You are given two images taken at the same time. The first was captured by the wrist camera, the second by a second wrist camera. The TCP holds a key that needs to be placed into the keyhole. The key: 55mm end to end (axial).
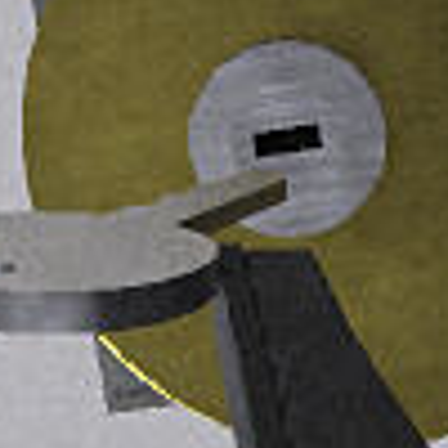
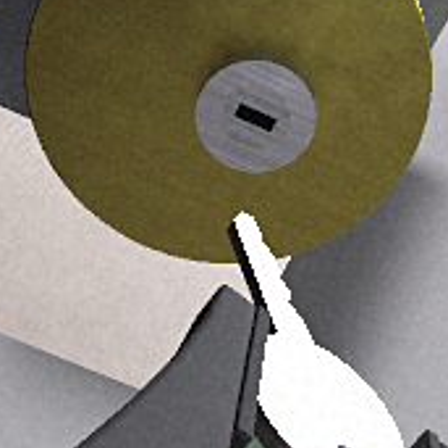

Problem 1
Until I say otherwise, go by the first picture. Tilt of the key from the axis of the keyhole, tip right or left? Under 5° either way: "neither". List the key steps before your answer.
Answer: Tip at x=266, y=180
30 mm back along its center line: x=117, y=239
If it were straight, that would be at x=246, y=255
The difference has a component of 131.8 px left
At about 11.94 px/mm, that's 131.8 / 11.94 = 11.0 mm
Its tail end leans asin(11.0 / 30) = 22° that way, so its tip points right
Final answer: right
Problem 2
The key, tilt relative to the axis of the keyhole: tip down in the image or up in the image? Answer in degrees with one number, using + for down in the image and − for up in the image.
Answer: 1
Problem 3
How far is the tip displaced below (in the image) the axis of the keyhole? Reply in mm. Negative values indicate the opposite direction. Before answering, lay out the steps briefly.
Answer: Tip at x=266, y=180, keyhole at x=287, y=140
Gap along the axis ≈ 35.4 mm
Pushed straight in, it lands at x=282, y=116
Its miss has a component of 23.8 px up in the image
Scale that way ≈ 8.55 px/mm
Offset = 23.8 / 8.55 = 2.8 mm
Final answer: -2.8
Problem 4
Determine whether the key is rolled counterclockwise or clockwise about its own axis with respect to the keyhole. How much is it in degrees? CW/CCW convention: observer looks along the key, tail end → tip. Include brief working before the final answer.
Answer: Across its tip, its midline runs from x=265, y=191 to x=266, y=169
Matched to the keyhole, that would run from x=267, y=191 to x=264, y=169
So it's rolled about 11° clockwise
Final answer: 11° clockwise
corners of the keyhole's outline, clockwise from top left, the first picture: x=252, y=133, x=318, y=123, x=322, y=147, x=256, y=158
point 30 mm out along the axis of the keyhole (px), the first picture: x=274, y=196
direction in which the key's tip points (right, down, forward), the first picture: [0.51, -0.11, 0.85]
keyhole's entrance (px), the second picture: x=255, y=117
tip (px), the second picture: x=242, y=219
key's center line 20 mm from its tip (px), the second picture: x=277, y=306
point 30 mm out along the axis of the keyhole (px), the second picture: x=250, y=189
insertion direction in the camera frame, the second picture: [-0.03, -0.50, 0.87]
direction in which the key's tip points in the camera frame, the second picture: [-0.31, -0.66, 0.68]
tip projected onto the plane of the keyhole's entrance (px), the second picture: x=249, y=130
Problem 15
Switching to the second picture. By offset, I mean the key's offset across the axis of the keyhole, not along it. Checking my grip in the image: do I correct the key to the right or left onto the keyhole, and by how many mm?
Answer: Right, 1.0 mm
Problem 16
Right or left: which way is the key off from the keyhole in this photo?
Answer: It's off to the left.
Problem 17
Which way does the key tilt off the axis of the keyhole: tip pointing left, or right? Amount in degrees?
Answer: 18° left
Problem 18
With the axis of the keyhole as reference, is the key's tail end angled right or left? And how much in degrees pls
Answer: 18° right
